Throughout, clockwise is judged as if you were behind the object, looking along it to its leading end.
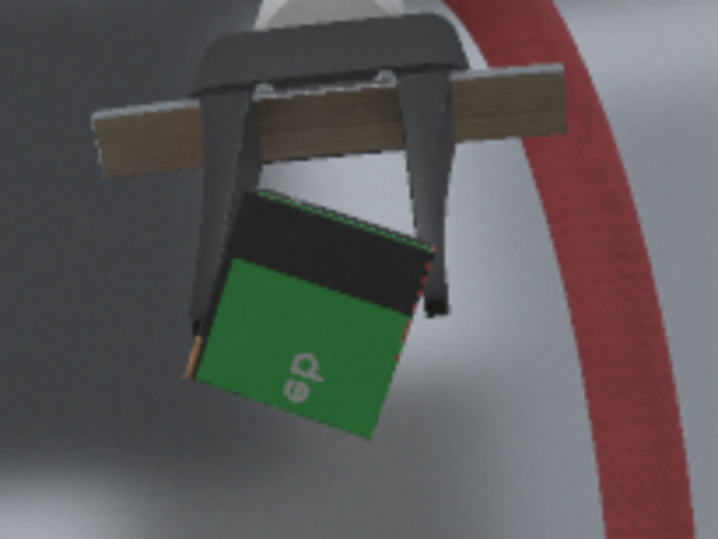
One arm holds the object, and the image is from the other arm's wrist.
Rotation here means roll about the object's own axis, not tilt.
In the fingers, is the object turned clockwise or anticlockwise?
Anticlockwise

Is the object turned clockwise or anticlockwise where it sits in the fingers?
Anticlockwise
